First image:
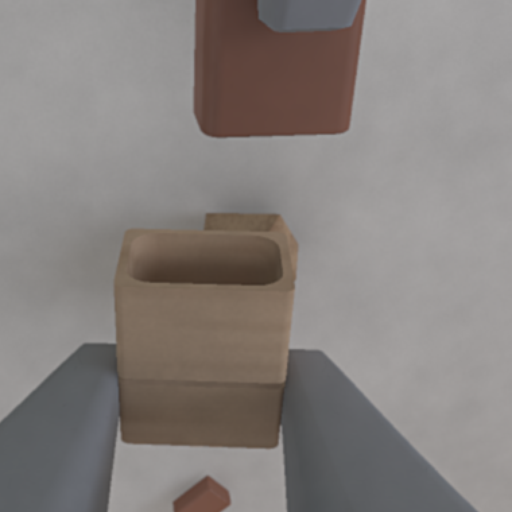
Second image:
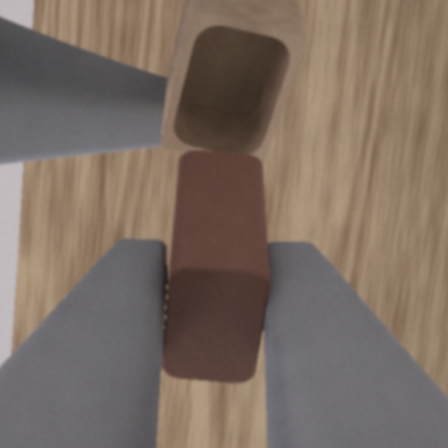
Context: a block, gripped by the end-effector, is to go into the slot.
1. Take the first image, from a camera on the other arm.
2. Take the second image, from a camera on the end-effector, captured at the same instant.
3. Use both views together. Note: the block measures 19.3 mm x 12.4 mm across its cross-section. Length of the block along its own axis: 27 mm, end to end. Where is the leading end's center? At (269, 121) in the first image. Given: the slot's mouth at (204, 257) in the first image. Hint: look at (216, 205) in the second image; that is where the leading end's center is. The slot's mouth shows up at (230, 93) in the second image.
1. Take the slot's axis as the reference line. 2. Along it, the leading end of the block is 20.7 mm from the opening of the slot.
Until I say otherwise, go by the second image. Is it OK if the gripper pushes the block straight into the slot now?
Not yet. Turn the block 8.5° clockwise, as seen from its rear end. Shift the block 2.1 mm right and 7.7 mm to the near side. Then push it straight in.

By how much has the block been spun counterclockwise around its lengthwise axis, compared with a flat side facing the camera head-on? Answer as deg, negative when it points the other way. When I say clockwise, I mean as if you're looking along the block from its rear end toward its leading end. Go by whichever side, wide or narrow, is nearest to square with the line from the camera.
-4.8

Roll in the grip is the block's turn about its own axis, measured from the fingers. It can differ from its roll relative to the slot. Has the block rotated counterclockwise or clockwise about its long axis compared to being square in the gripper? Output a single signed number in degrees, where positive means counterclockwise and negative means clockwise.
-4.8
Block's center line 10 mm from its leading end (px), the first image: (274, 42)
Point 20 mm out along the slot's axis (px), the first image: (208, 125)
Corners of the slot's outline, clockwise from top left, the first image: (133, 232), (277, 235), (285, 286), (123, 282)
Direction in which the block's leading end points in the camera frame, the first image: [-0.01, 0.84, 0.55]
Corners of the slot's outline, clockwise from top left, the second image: (199, 20), (296, 42), (257, 160), (168, 141)
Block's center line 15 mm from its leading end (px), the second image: (214, 269)
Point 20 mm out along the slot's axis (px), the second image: (230, 159)
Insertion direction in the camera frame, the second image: [0.05, -0.59, 0.80]
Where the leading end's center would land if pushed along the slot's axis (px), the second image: (217, 134)
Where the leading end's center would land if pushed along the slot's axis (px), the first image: (258, 259)
